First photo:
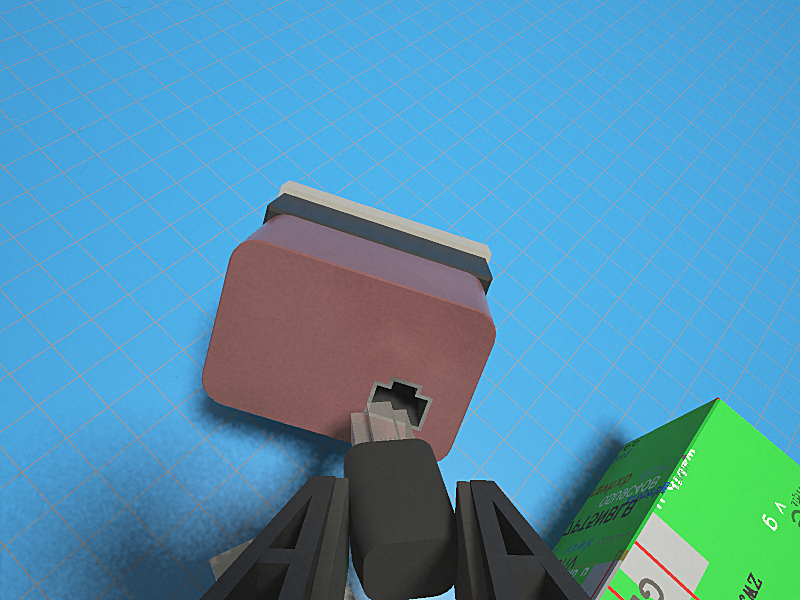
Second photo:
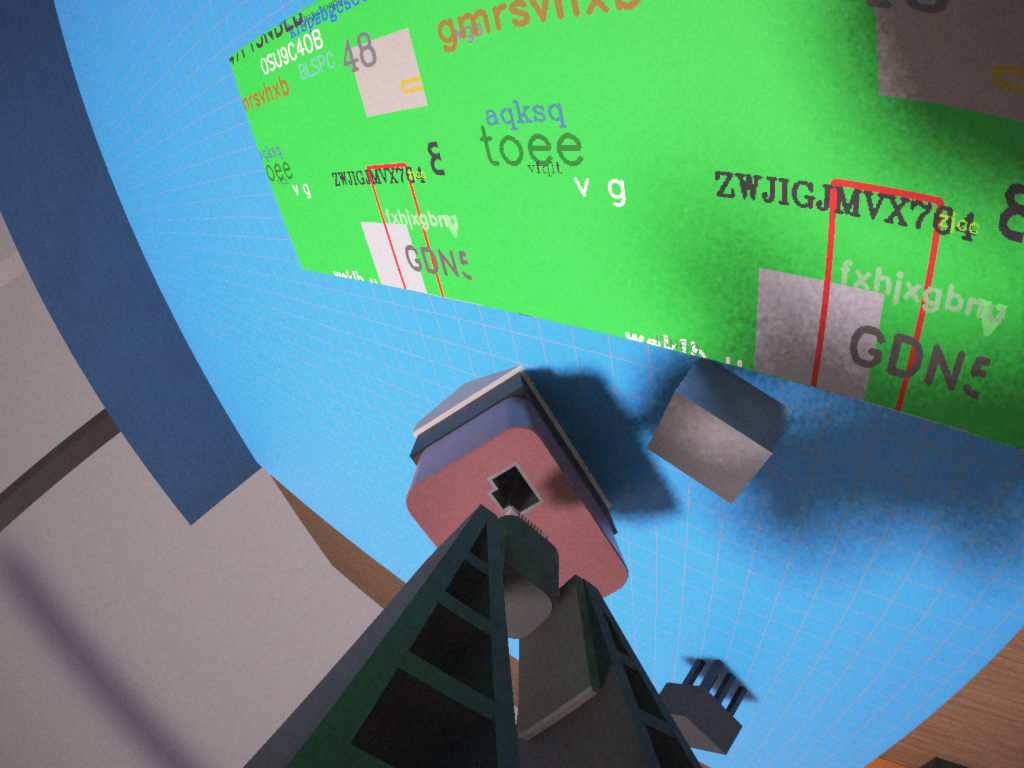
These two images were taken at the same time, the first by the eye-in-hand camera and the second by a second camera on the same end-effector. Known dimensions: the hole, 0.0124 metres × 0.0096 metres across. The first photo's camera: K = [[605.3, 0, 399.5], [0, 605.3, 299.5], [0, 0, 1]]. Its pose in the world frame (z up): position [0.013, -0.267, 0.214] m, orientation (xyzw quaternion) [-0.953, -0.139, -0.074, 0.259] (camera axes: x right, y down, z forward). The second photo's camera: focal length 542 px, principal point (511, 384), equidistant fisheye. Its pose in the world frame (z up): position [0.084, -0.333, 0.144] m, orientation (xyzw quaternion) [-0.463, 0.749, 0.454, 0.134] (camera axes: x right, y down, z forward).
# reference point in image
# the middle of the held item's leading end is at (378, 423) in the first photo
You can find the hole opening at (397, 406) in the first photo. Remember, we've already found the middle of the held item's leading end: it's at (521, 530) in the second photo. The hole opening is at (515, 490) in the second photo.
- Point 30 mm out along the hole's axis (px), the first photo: (391, 484)
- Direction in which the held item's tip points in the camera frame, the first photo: [-0.16, -0.37, 0.91]
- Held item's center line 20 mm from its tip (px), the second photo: (515, 561)
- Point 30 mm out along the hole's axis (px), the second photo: (521, 548)
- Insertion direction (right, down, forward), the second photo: [-0.03, -0.24, 0.97]
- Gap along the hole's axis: 13.3 mm
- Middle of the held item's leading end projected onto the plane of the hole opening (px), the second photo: (519, 505)
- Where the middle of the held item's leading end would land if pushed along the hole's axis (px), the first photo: (382, 394)

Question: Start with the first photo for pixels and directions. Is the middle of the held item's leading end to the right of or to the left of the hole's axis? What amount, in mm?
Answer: Left, 3.9 mm

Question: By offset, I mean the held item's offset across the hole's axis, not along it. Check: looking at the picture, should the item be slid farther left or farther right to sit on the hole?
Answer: Farther right

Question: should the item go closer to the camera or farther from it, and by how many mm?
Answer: farther from the camera, 2.7 mm

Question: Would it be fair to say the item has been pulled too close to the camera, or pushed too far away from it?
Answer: pulled

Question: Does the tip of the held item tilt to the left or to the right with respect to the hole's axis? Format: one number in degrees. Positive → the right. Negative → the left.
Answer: -11

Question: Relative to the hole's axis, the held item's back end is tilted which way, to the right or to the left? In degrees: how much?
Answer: Right, 11 degrees

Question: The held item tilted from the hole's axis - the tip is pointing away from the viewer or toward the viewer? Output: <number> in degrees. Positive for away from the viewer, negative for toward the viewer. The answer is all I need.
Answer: -2

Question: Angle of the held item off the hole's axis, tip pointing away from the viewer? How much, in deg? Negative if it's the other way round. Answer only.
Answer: -2

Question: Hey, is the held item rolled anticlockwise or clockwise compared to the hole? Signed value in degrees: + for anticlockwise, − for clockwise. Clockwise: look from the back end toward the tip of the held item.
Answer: 17

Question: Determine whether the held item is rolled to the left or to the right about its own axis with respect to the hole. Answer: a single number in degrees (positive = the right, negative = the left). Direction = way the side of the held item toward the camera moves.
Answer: -17
